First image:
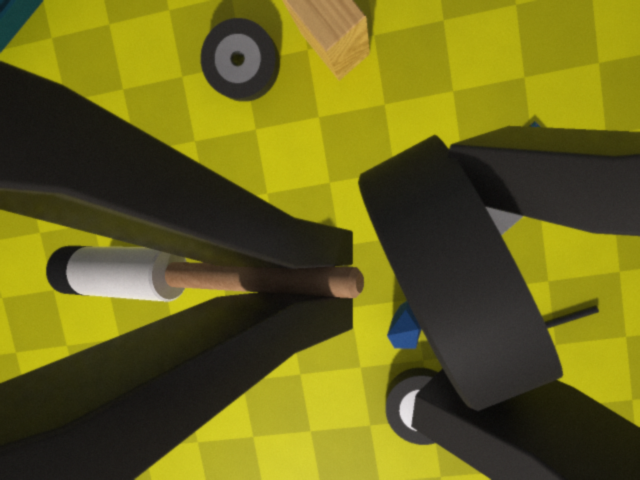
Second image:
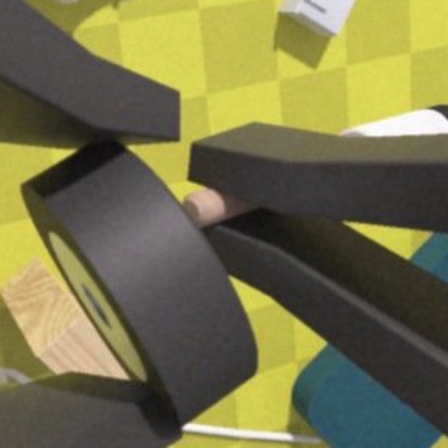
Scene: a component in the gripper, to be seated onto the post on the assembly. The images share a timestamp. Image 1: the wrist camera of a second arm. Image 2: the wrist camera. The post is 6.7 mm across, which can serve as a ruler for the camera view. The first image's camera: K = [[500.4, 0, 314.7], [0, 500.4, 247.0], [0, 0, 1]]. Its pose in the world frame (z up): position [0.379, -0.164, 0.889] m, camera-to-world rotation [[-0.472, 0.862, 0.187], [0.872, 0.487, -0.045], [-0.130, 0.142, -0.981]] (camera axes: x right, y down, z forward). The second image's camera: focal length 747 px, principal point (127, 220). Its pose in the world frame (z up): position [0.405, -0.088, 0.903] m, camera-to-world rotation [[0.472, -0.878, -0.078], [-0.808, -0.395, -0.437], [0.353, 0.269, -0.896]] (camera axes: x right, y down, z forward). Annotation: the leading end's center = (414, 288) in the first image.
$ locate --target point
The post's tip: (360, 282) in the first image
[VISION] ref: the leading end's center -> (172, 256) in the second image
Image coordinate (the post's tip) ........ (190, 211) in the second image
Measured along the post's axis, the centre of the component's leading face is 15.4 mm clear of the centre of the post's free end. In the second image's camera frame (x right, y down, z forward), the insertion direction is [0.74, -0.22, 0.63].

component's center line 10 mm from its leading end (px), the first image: (467, 264)
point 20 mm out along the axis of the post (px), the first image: (455, 286)
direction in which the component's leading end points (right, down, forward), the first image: [-0.87, 0.44, 0.21]
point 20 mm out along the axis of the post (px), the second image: (107, 238)
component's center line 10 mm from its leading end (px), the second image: (121, 290)
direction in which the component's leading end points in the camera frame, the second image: [0.83, -0.52, 0.21]
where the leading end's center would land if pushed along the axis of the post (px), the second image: (235, 234)
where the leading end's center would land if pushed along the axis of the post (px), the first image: (337, 284)
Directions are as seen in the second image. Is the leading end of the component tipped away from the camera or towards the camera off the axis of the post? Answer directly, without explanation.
towards
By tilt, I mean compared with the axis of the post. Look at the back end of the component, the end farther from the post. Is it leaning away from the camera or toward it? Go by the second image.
Away
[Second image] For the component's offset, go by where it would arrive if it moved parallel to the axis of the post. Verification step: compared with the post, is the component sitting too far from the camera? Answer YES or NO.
NO
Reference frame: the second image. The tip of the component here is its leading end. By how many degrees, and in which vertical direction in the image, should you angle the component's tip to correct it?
14° down
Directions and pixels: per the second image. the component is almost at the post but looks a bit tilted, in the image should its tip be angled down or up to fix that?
its tip should be angled down.
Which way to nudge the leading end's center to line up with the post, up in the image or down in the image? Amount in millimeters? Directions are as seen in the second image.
6.3 mm up
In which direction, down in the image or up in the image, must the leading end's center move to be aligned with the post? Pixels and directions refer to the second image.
up
